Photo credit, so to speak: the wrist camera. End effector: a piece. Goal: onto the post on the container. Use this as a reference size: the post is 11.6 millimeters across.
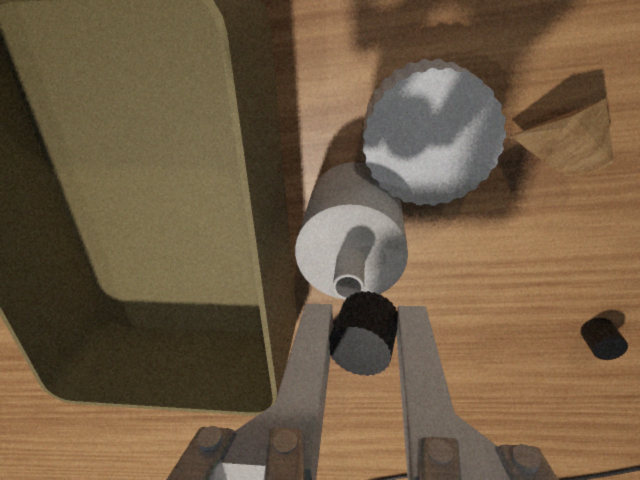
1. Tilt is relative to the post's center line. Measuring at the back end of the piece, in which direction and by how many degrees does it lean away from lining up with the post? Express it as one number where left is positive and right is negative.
+11°

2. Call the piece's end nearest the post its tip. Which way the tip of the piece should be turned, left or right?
It should be turned to the left.

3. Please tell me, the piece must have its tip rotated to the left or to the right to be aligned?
To the left.

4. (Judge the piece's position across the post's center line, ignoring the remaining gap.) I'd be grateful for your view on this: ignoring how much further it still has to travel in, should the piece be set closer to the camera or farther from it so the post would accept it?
farther

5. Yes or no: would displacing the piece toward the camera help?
No

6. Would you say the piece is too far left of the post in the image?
No
